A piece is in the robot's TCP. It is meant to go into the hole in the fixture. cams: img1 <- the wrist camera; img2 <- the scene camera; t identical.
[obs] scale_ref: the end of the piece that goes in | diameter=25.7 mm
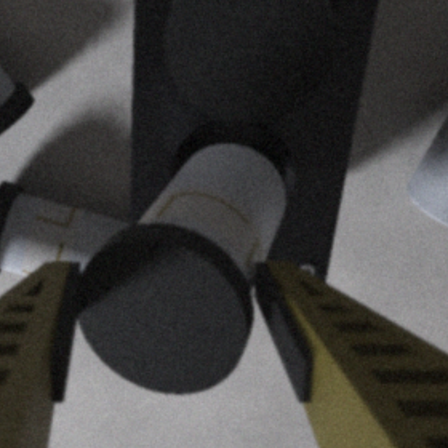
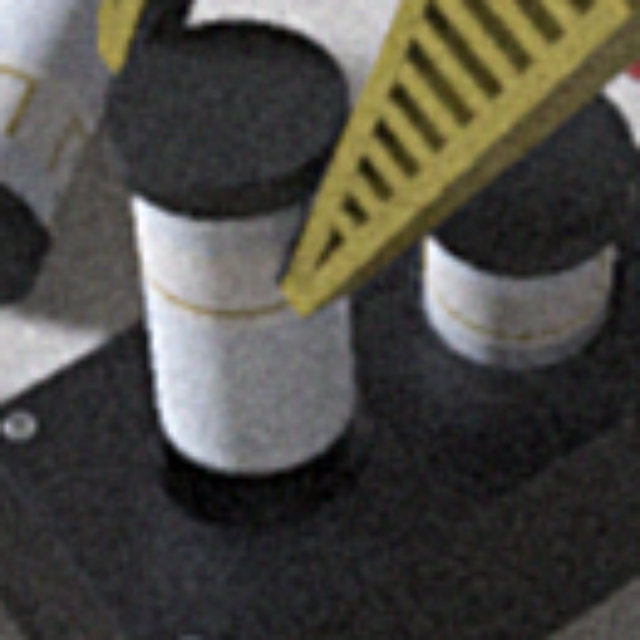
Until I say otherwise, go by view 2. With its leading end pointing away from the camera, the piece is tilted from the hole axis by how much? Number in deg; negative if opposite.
-13

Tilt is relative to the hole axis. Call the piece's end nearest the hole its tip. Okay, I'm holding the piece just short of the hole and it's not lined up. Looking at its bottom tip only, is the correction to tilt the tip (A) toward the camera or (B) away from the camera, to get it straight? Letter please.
B

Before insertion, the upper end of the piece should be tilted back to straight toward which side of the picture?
Right
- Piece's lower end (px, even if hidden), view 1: [231, 194]
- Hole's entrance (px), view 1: [232, 175]
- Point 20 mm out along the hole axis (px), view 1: [229, 217]
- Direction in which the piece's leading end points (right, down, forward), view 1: [0.35, -0.38, 0.85]
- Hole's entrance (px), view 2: [260, 437]
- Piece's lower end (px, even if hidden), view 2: [258, 403]
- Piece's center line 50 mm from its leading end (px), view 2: [229, 131]
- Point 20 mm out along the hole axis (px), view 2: [256, 361]
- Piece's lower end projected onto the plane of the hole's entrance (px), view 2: [260, 438]
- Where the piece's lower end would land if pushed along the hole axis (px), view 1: [232, 175]
